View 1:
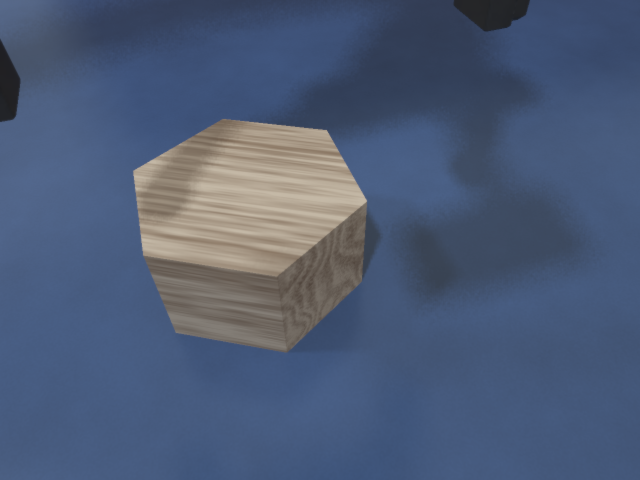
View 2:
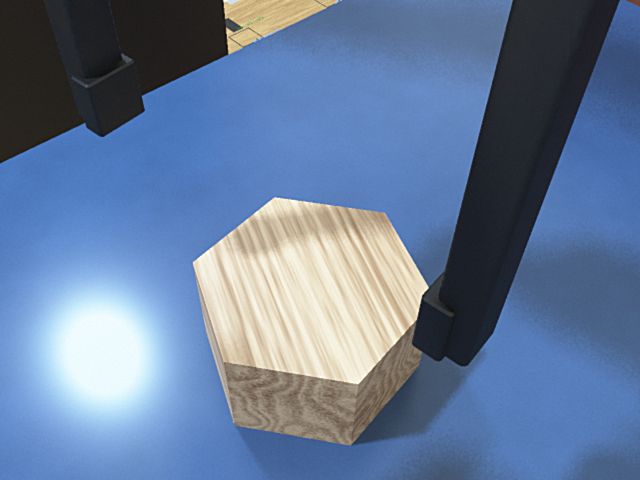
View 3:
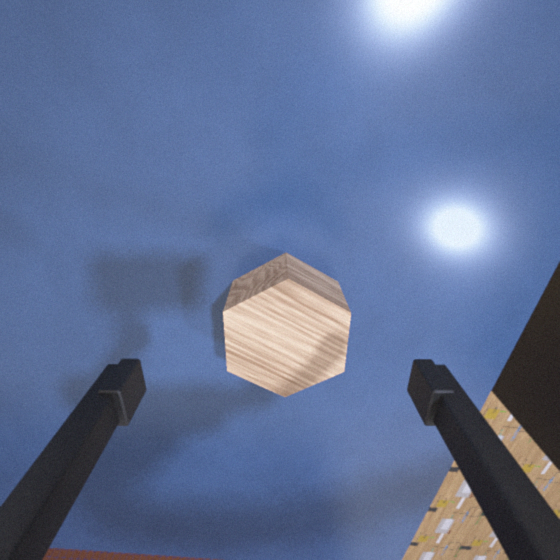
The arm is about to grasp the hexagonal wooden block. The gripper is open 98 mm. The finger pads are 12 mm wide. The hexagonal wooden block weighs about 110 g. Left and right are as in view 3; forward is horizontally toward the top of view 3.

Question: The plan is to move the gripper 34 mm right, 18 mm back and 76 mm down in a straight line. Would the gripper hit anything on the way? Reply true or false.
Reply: true
